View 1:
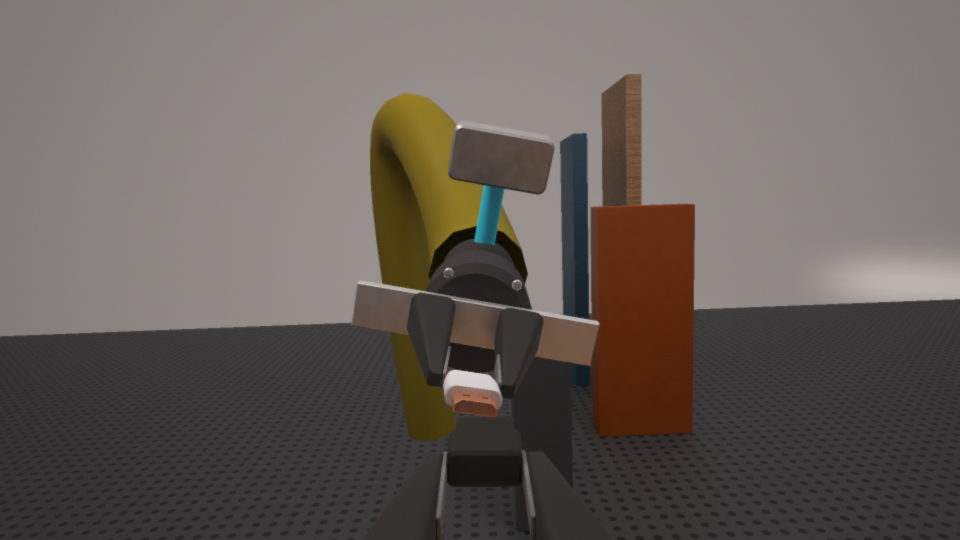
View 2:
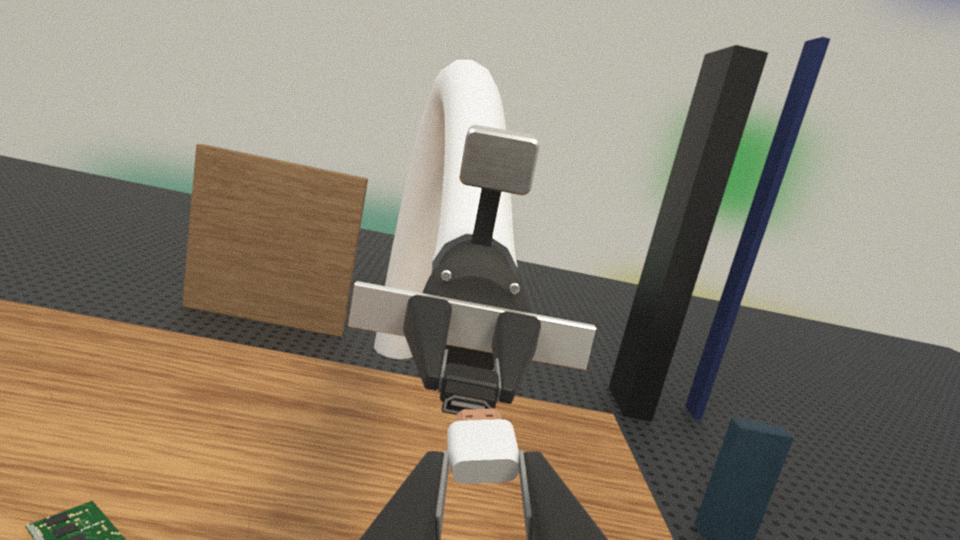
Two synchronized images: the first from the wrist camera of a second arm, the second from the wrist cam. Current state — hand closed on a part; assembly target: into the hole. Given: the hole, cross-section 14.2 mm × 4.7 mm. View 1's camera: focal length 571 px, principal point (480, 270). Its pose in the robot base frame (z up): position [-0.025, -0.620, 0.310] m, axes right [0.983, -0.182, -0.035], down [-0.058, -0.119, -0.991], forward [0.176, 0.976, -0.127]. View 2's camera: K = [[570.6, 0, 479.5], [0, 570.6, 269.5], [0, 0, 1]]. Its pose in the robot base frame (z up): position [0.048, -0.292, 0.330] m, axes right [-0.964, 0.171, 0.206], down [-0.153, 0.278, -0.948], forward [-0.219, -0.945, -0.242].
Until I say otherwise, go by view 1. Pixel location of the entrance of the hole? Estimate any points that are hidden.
(485, 428)

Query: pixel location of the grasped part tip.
(475, 407)

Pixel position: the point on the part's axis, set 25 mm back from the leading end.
(470, 384)

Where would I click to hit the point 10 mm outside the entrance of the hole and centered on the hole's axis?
(485, 414)

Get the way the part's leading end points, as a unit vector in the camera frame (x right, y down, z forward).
[0.09, 0.10, -0.99]

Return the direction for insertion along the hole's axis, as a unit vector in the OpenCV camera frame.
[-0.02, 0.18, -0.98]

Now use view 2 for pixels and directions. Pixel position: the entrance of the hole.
(468, 406)

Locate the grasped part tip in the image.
(478, 415)

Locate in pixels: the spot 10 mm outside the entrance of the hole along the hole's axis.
(466, 420)

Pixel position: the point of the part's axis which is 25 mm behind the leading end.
(484, 464)

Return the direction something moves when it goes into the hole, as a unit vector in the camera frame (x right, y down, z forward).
[0.02, -0.19, 0.98]

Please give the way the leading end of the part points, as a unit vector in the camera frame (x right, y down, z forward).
[-0.07, -0.28, 0.96]

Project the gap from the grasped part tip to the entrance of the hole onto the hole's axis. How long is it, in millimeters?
9.9 mm

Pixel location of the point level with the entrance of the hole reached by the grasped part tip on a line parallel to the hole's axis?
(478, 401)

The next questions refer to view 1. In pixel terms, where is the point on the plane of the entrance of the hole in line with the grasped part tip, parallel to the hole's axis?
(474, 421)

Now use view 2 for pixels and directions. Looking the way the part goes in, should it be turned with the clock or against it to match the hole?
With it

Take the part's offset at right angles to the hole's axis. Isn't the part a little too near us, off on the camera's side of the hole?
Yes

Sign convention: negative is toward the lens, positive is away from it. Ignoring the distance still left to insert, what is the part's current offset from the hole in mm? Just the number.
-1.9

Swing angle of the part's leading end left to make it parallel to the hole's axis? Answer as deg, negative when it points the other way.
-6

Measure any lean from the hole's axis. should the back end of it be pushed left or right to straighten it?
left

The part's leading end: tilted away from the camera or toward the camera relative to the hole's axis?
toward

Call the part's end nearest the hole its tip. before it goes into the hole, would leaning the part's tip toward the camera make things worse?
yes

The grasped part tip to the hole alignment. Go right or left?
left

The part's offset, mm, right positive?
3.4 mm

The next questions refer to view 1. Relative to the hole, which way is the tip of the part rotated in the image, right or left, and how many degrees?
Right, 6 degrees

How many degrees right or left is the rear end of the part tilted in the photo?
6° left.
